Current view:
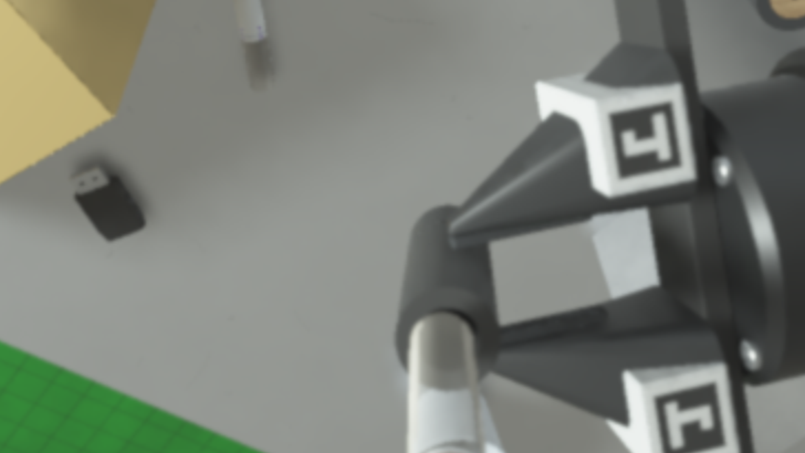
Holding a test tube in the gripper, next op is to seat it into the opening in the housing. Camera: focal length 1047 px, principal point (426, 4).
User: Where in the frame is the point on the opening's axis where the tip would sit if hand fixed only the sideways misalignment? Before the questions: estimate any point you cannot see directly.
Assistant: (447, 346)
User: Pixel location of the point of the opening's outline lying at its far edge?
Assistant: (447, 371)
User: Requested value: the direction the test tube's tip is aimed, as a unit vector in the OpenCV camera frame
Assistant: [0.00, -0.06, 1.00]
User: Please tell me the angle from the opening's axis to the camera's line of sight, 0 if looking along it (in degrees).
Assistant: 20°
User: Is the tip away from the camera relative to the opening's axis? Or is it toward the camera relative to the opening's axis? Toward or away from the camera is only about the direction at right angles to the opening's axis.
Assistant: Toward
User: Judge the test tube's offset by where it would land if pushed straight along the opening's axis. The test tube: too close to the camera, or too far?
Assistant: Too close
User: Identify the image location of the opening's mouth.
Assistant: (447, 339)
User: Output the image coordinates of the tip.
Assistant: (441, 340)
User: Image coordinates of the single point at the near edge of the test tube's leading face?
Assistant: (442, 313)
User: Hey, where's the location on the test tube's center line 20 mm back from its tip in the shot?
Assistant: (444, 392)
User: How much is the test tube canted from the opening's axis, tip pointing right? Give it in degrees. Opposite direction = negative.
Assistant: -2
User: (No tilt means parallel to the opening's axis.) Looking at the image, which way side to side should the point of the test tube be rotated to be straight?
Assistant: Right
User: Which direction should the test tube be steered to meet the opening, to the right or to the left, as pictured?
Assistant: It should be steered to the right.
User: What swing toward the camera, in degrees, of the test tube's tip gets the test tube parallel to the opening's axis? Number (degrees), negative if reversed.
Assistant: -1
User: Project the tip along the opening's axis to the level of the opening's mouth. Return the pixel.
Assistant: (441, 333)
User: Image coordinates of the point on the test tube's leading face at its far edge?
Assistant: (441, 367)
